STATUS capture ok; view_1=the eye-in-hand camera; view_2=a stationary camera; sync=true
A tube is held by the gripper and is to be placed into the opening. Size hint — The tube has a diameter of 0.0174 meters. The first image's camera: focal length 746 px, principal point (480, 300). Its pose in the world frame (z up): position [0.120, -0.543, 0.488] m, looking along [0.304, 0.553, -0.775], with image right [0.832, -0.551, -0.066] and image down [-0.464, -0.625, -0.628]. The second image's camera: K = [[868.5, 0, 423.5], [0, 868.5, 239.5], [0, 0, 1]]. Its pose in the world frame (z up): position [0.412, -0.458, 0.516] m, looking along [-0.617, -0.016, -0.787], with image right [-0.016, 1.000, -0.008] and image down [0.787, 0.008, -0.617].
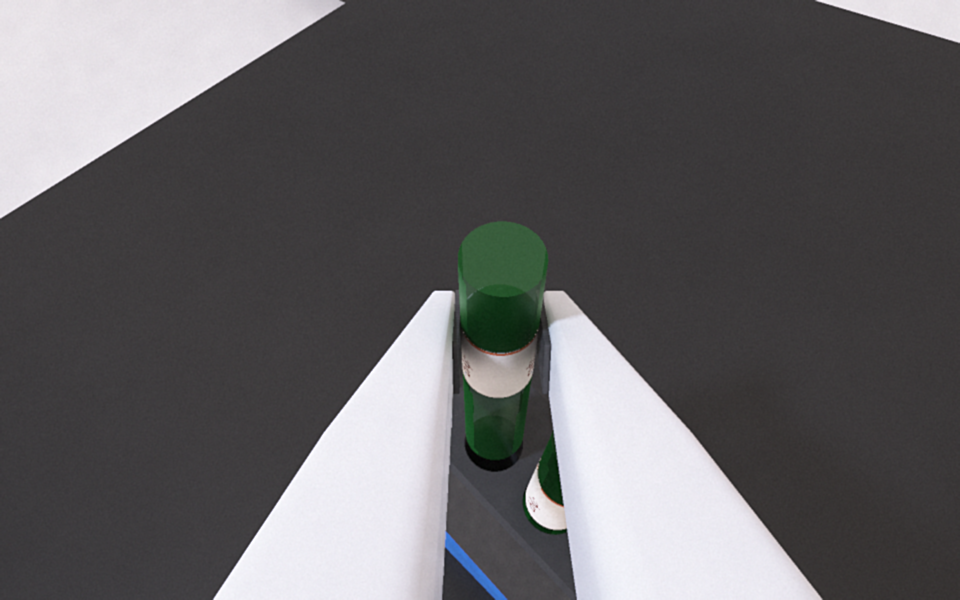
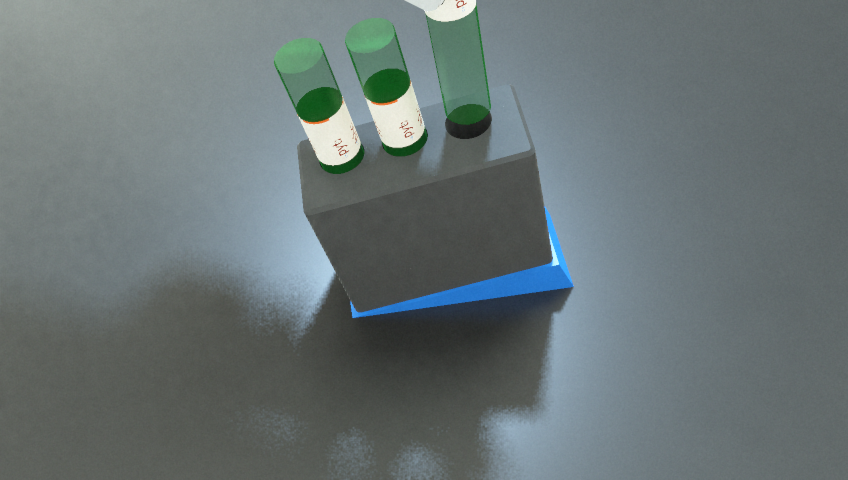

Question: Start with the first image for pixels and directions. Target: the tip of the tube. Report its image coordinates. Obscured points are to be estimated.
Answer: (494, 432)

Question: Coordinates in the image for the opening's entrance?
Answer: (493, 443)

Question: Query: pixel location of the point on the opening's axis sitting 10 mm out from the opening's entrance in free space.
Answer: (496, 431)

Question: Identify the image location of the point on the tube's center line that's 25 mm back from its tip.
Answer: (496, 400)

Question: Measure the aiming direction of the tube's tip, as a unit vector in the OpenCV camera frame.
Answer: [0.00, 0.51, 0.86]

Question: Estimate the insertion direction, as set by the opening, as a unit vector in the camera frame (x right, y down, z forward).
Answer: [-0.08, 0.51, 0.86]

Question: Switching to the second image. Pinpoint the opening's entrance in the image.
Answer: (468, 121)

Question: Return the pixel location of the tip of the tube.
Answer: (468, 110)

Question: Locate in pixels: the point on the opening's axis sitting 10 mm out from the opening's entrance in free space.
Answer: (463, 102)

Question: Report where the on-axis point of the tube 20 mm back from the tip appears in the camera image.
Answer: (461, 68)

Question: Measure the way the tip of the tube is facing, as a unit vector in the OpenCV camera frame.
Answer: [0.17, 0.63, 0.76]

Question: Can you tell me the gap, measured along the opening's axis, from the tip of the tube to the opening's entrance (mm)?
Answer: 6

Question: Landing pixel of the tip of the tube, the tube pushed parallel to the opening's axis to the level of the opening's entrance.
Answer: (470, 121)

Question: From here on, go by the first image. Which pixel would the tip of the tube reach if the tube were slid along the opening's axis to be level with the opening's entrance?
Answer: (492, 439)

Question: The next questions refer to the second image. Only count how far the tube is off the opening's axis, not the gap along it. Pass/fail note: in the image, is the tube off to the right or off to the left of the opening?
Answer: Off to the right

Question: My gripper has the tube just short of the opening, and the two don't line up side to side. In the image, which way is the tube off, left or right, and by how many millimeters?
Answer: Right, 1 mm

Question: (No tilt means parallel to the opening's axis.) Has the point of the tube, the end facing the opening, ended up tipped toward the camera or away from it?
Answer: Toward the camera

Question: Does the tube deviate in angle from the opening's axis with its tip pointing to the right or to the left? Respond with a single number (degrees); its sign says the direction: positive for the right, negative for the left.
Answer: -3

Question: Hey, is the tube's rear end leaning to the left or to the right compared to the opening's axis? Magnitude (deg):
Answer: 3° right

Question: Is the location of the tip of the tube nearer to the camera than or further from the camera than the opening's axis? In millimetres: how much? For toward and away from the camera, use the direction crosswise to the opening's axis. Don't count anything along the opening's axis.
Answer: 0 mm
